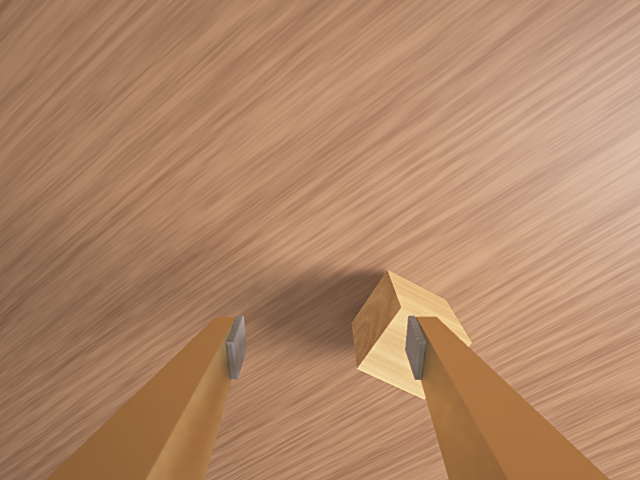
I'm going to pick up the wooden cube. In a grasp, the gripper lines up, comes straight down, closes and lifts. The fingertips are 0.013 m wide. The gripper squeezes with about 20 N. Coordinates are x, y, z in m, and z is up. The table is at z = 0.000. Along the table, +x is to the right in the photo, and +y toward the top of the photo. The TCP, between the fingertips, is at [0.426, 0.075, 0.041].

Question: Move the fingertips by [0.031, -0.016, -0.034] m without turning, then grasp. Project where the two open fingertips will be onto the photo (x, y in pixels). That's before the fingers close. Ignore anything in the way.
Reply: [336, 318] and [459, 317]

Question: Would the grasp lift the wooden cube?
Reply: Yes.

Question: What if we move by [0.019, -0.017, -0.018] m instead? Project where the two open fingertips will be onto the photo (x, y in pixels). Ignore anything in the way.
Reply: [306, 342] and [440, 342]

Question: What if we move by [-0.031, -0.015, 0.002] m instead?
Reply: [155, 373] and [309, 374]

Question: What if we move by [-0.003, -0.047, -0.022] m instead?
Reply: [257, 394] and [379, 394]

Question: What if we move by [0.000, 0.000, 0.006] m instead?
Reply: [242, 343] and [409, 343]

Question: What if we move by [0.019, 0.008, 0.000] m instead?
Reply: [304, 311] and [469, 311]

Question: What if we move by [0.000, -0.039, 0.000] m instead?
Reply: [253, 423] and [397, 423]
